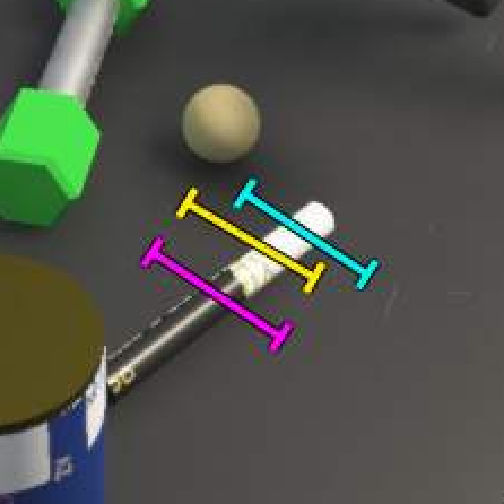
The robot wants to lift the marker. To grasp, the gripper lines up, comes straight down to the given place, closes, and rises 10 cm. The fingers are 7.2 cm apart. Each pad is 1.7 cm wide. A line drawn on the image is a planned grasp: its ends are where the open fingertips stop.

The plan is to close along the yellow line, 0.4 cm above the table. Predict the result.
It's held firmly, and lifts cleanly.
